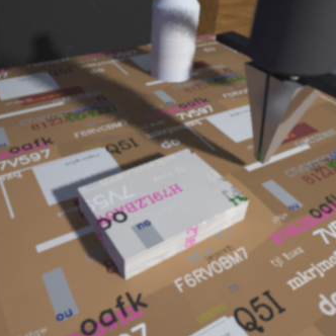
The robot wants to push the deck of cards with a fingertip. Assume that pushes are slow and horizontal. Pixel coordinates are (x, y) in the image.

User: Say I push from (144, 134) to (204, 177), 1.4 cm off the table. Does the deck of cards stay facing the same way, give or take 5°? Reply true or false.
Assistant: false
